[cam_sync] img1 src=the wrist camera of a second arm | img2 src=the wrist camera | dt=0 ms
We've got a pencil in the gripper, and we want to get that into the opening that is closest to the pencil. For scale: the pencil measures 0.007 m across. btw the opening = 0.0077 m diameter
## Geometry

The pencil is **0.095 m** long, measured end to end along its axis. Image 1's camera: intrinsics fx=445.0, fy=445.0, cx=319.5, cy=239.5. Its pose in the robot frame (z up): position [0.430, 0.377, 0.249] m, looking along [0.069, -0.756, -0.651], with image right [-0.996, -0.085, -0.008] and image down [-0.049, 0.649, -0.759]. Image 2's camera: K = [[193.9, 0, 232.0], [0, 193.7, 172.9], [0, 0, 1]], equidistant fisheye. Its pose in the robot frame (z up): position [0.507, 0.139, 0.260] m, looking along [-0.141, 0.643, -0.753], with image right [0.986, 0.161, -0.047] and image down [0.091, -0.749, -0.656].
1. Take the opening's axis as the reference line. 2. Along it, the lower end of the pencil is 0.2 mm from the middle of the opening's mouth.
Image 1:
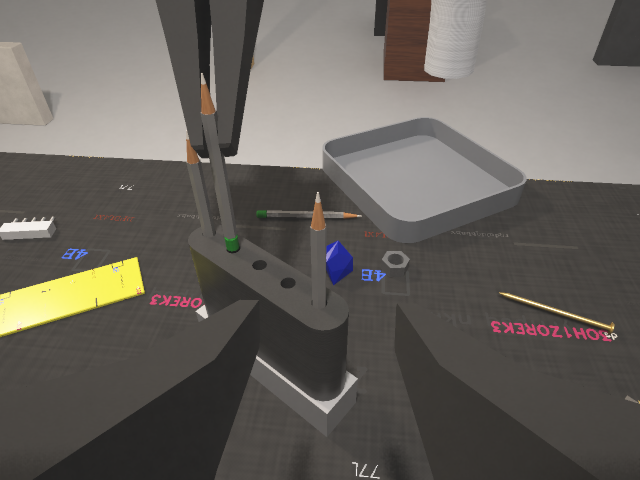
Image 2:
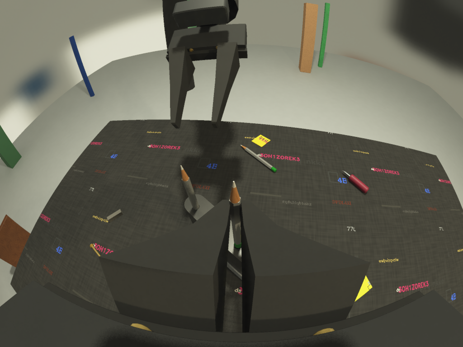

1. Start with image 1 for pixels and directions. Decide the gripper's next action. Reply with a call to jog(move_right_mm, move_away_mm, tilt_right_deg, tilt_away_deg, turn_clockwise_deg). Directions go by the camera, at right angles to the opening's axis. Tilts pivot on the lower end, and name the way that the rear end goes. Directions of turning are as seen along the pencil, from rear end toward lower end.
jog(0.1, 0.0, 0, 0, 0)

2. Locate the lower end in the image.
(233, 248)

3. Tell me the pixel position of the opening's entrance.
(233, 248)

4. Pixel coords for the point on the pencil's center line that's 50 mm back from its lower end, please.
(218, 169)

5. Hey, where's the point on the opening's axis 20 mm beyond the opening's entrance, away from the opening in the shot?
(228, 219)

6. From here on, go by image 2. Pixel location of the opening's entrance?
(237, 245)

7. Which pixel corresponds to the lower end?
(238, 244)

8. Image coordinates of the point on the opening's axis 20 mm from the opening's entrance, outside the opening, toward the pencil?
(237, 237)

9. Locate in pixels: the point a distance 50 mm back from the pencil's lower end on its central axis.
(236, 221)

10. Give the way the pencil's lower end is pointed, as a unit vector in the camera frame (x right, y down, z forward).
[0.05, 0.65, 0.76]

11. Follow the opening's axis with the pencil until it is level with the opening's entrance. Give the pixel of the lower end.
(238, 245)

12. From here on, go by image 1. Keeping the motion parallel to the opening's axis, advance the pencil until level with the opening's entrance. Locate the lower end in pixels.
(233, 248)
